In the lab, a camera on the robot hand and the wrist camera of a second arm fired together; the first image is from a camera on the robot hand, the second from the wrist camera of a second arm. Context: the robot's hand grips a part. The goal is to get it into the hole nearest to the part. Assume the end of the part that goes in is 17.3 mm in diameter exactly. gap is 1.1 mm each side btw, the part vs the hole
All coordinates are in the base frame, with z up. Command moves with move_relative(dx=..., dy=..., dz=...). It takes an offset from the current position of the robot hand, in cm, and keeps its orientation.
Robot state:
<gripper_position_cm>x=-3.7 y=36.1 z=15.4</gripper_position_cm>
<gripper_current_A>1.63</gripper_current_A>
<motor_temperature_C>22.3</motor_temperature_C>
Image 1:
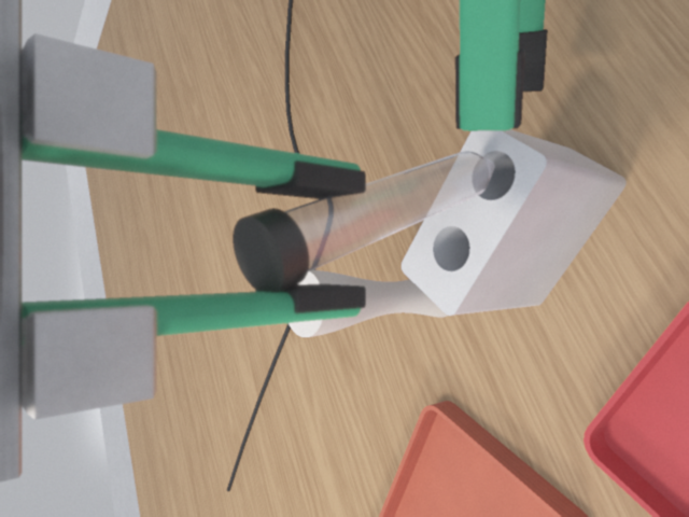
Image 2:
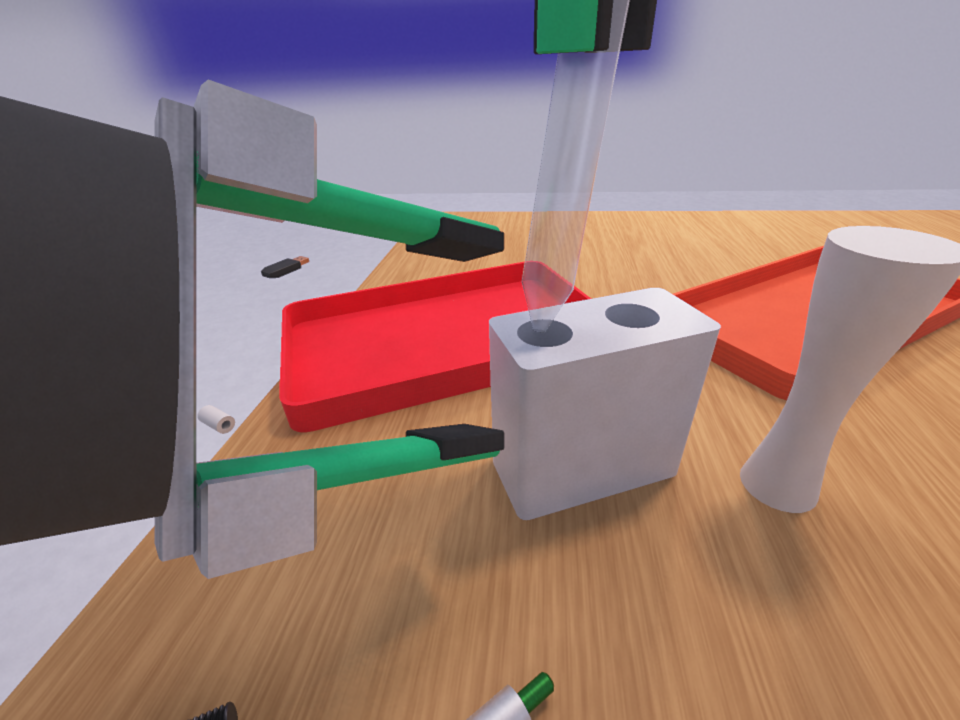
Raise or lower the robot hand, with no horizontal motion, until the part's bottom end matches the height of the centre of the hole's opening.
move_relative(dx=0.0, dy=0.0, dz=-0.2)
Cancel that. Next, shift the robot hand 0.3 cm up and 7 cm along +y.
move_relative(dx=0.0, dy=7.0, dz=0.3)
